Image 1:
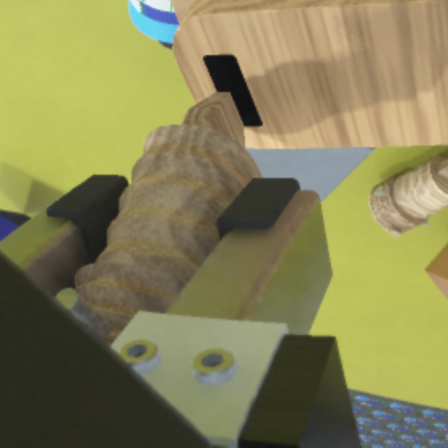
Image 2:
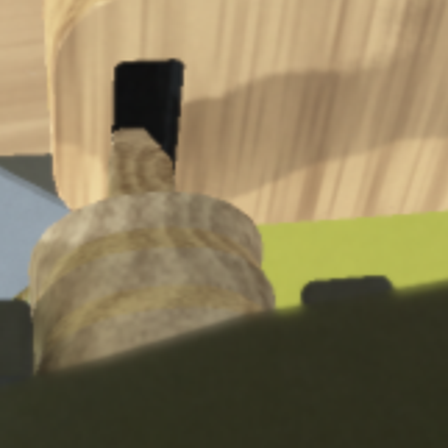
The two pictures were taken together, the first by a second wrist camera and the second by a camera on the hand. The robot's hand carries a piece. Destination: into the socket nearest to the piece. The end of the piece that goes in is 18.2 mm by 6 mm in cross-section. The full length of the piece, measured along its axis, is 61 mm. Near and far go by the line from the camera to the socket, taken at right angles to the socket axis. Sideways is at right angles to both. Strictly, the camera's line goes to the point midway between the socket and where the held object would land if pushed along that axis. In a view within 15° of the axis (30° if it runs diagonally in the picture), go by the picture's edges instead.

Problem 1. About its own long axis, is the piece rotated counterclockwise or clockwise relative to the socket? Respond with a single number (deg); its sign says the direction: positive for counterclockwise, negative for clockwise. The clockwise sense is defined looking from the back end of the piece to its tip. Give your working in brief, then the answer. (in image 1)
Across its tip, its midline runs from (222, 110) to (237, 110)
Matched to the socket, that would run from (222, 110) to (237, 110)
So it's rolled about 0°
=> 0
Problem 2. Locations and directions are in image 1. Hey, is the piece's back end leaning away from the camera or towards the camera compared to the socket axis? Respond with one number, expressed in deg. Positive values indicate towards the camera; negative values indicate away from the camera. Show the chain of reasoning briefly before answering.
If it were straight, the piece would be seen about 51° from end-on
It's seen about 49° from end-on
Its back end leans 51 - 49 = 2° towards the camera, so its tip points away from the camera
=> 2
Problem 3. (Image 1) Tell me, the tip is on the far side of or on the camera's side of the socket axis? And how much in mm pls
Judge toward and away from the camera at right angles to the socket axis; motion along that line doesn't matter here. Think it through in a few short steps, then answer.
Image 1: tip at (229, 110), socket at (233, 92)
Image 2: tip at (128, 163), socket at (145, 130)
Let g be the gap along the axis, d the offset away from image 1's camera, and s the offset to the right in image 1
s ≈ 0.5 mm
In image 1 it looks 3.5 mm out along the axis: 0.75 g + 0.66 d = 3.5
In image 2 it looks -2.3 mm across the axis (right is positive): -0.66 d + 0.75 s = -2.3
Solving: g = 1.1 mm, d = 4.1 mm
=> far side, 4.1 mm
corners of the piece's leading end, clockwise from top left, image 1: (214, 92), (229, 91), (244, 128), (230, 128)
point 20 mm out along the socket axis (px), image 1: (204, 176)
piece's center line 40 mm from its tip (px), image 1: (170, 294)
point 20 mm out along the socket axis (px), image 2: (168, 287)
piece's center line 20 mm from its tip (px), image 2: (149, 318)
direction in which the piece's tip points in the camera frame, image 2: [-0.05, -0.65, 0.76]
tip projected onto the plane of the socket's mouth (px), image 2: (127, 155)
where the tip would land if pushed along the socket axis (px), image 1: (231, 106)
